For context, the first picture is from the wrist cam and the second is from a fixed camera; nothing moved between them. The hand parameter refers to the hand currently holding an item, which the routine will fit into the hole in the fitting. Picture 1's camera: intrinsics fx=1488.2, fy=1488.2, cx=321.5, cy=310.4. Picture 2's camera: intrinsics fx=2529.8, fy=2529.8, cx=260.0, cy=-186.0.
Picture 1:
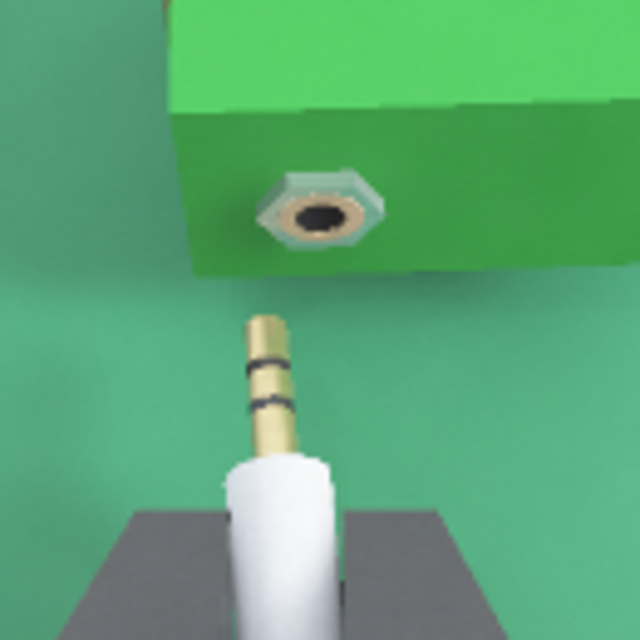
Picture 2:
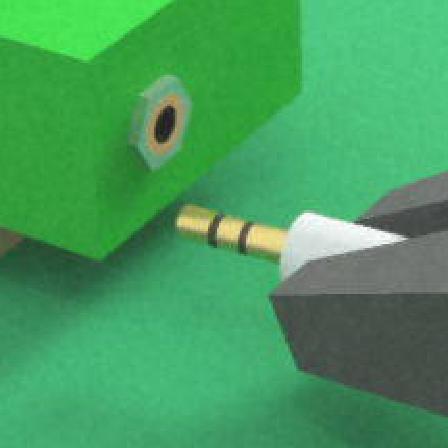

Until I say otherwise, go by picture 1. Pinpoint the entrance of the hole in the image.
x=320, y=218
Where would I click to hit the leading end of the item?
x=264, y=321
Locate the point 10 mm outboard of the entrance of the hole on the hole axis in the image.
x=325, y=329
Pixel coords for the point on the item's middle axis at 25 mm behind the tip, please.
x=288, y=615
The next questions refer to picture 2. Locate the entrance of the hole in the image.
x=165, y=124
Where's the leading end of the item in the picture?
x=181, y=220
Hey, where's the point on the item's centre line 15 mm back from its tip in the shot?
x=308, y=254
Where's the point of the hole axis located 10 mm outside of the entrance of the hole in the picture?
x=245, y=149
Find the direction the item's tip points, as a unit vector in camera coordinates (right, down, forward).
[-0.87, -0.15, 0.47]
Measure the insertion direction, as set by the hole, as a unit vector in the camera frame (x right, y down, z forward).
[-0.84, -0.19, 0.50]
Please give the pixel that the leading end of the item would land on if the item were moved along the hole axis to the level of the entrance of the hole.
x=142, y=207
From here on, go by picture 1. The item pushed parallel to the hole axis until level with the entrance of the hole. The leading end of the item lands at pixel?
x=263, y=269
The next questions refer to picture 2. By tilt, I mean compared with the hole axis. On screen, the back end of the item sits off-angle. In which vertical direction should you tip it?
Down
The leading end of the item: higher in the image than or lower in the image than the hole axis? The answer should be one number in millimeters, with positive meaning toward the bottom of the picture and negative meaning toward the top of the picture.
9.0
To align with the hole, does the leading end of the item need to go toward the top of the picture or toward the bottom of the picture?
up
